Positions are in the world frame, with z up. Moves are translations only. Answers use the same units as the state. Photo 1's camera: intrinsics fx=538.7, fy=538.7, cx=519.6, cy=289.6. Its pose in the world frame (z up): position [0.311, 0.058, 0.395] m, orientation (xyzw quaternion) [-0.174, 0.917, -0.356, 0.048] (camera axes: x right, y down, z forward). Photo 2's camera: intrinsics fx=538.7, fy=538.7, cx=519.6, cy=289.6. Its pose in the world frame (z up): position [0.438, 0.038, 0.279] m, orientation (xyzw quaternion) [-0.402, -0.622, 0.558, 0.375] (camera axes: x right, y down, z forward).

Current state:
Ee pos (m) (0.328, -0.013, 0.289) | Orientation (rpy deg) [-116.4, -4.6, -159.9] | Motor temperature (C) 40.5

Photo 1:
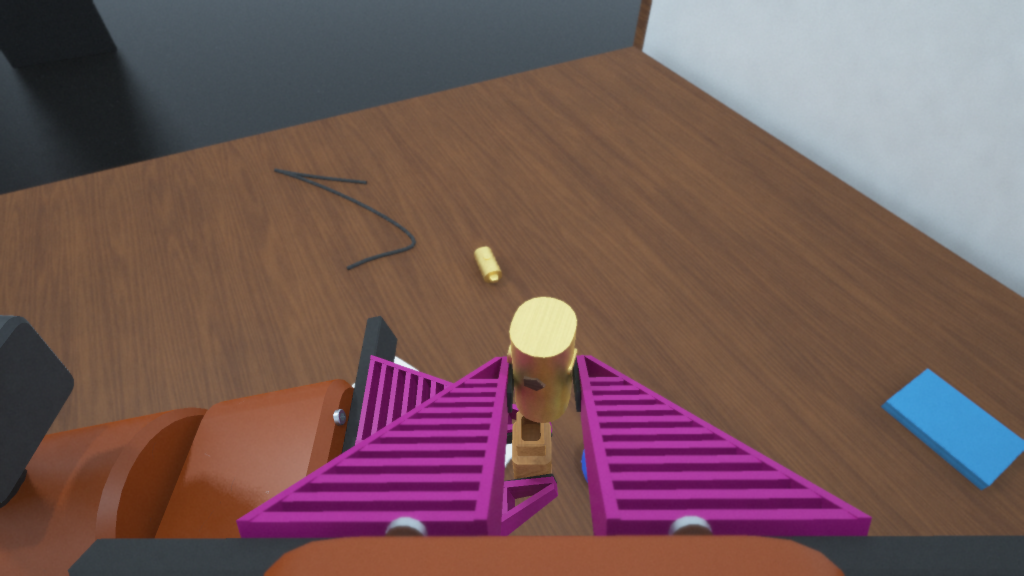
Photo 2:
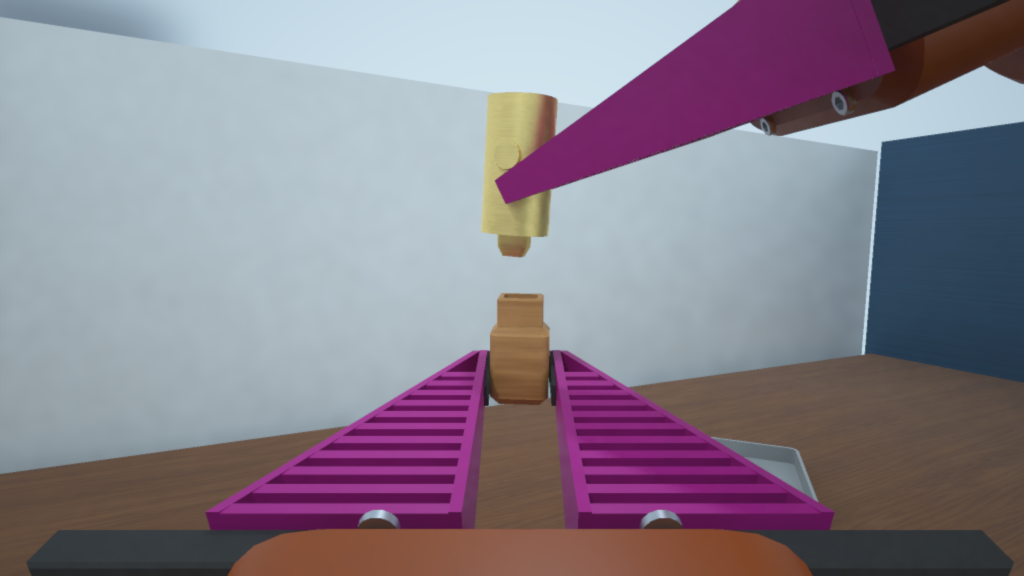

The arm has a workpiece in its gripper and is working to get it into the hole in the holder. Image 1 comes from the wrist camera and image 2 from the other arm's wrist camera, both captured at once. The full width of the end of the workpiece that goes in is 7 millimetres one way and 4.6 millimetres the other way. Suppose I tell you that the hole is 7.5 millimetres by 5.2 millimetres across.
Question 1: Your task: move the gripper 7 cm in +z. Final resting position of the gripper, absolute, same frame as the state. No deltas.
(0.328, -0.013, 0.359)

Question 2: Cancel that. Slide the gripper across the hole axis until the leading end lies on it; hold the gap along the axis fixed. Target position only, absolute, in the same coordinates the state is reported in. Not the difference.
(0.331, -0.010, 0.289)
